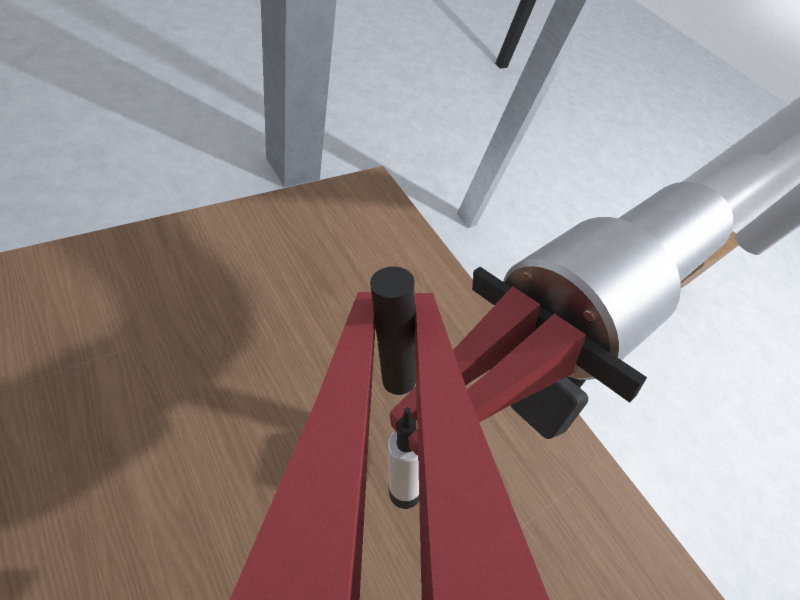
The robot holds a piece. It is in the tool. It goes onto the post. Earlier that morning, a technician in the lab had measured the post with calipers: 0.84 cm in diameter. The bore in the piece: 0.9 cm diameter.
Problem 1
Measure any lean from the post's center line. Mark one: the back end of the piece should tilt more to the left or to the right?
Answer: right
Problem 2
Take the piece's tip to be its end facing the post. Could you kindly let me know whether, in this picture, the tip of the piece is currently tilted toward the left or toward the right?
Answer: The tip is tilted toward the right.
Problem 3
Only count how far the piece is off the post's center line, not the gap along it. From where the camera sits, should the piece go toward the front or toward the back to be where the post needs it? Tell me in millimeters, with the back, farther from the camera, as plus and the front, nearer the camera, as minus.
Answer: +1.3 mm
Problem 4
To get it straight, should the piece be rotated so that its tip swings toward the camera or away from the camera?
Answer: Toward the camera
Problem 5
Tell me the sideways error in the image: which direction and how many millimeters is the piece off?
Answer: Left, 3.2 mm
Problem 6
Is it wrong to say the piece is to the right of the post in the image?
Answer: Yes
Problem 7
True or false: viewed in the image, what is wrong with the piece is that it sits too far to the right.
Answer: False
